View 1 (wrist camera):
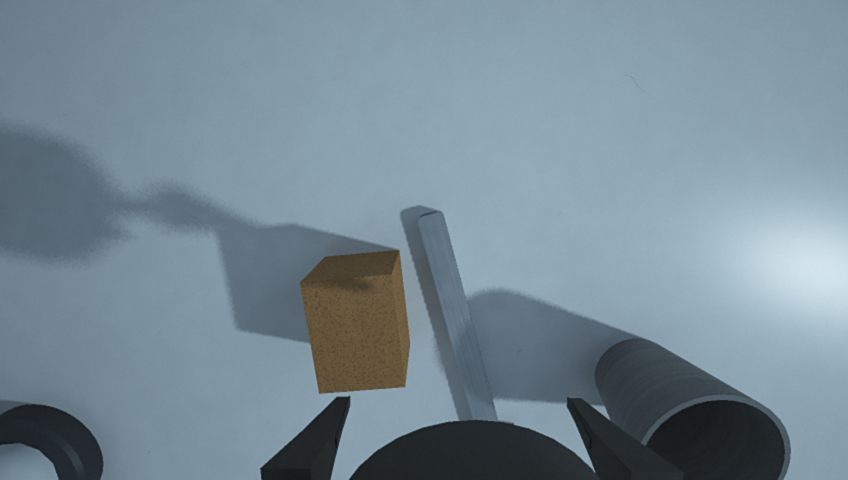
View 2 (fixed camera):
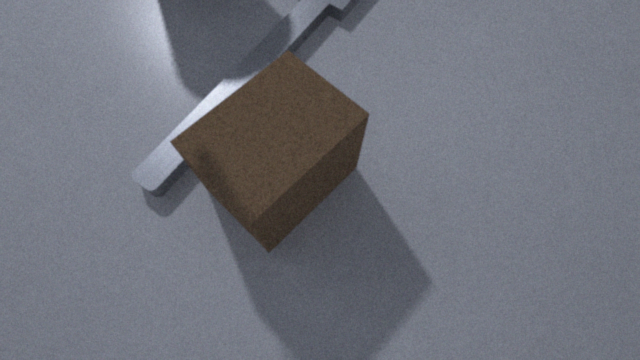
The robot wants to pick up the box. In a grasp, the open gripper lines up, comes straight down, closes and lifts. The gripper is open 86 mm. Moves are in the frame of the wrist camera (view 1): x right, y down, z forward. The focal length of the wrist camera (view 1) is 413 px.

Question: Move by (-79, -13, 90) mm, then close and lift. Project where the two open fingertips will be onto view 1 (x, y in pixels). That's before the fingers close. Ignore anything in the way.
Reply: (248, 322) and (387, 322)

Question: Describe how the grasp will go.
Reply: A finger hits the box on the way in.
